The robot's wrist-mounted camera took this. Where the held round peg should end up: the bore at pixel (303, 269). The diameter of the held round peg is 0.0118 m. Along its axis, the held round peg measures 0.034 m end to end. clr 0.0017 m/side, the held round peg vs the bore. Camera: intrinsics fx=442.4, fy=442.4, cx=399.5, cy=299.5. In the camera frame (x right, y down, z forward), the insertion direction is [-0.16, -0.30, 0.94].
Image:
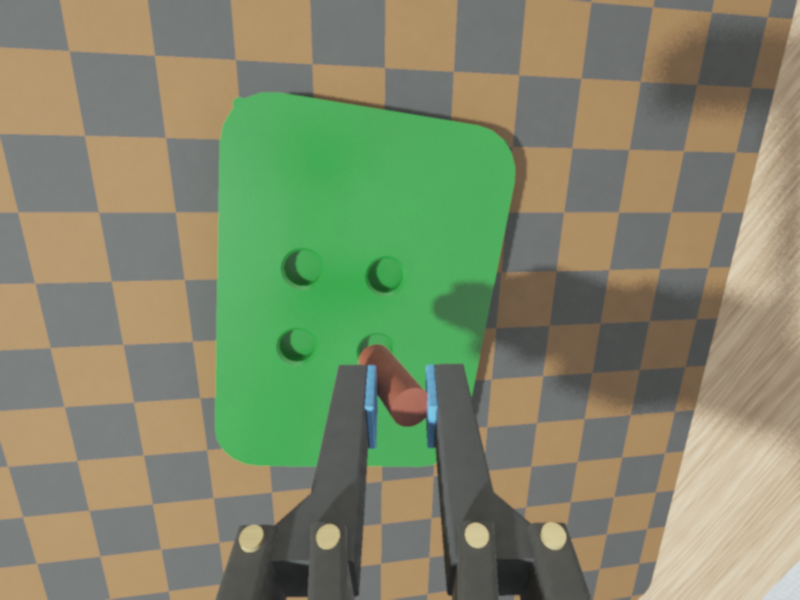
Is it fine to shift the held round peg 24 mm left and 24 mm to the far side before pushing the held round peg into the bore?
No. That move goes the wrong way. Swing the held round peg's rear end 11° left, pivoting on its tip. Move the held round peg 24 mm left and 24 mm to the near side. Then slide it straight in.
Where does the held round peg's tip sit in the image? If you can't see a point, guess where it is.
(375, 360)
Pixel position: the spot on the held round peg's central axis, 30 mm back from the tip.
(406, 401)
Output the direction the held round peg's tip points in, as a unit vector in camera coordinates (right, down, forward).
[-0.34, -0.26, 0.90]
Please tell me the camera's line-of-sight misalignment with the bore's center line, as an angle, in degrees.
14°
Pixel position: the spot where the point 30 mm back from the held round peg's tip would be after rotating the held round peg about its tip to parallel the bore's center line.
(387, 406)
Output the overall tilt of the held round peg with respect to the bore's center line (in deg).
11°
